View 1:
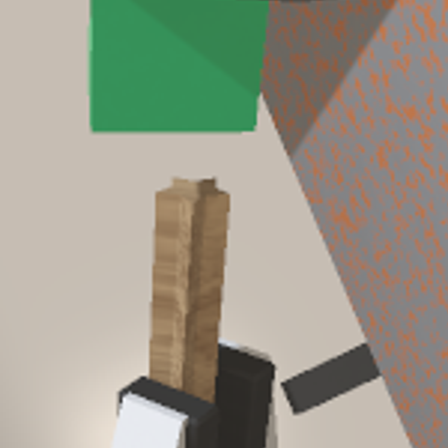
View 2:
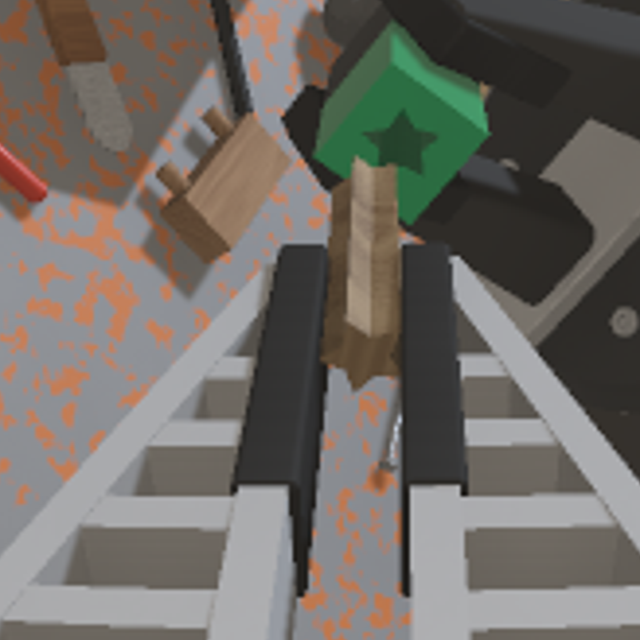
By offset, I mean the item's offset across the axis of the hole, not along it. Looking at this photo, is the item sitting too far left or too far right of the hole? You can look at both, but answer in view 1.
It's sitting too far right.

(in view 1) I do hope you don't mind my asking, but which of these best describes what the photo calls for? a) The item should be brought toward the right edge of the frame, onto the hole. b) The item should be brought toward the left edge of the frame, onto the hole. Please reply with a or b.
b

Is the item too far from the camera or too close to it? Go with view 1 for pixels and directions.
Too far from the camera, by 2.4 mm.
